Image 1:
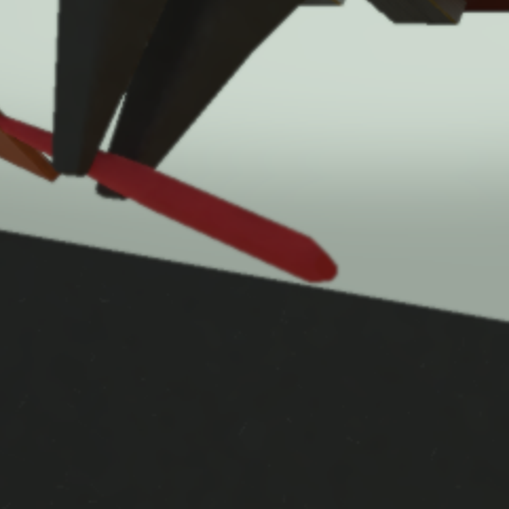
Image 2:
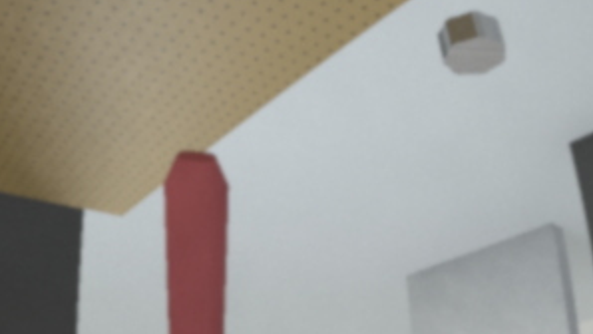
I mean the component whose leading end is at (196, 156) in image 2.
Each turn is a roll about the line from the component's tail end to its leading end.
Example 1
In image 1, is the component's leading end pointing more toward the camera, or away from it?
toward
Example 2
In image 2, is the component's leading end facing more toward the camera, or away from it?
toward
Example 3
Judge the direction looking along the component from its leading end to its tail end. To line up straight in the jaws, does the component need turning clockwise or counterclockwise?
counterclockwise
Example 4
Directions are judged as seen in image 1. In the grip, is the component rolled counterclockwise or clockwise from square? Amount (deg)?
clockwise, 15°
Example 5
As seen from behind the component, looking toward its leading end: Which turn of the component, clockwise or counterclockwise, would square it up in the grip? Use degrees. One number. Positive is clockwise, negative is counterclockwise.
+15
